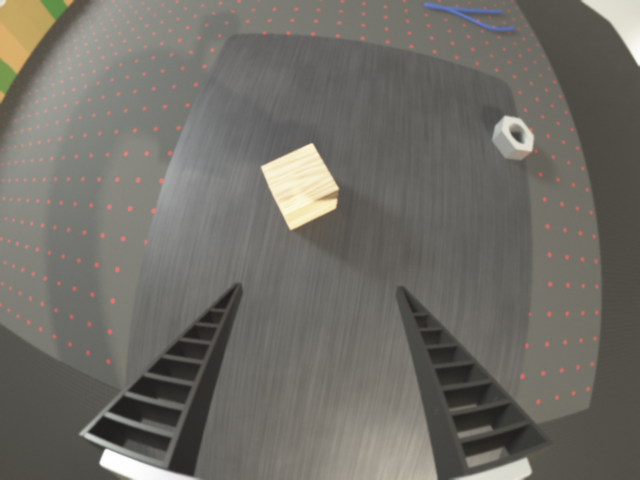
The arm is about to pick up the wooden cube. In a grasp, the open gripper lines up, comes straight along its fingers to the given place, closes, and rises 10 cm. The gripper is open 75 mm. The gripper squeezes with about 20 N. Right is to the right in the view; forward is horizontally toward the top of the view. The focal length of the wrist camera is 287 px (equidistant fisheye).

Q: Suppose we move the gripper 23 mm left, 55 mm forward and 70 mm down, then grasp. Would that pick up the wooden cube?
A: No
